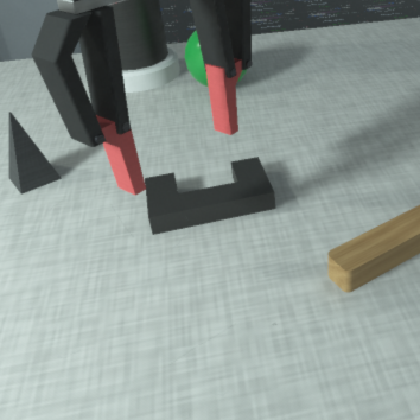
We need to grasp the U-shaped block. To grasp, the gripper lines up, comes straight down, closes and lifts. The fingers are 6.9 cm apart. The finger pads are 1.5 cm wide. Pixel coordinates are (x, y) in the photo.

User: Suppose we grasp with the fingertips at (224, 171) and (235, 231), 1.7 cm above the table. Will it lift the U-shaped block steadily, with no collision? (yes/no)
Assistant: no
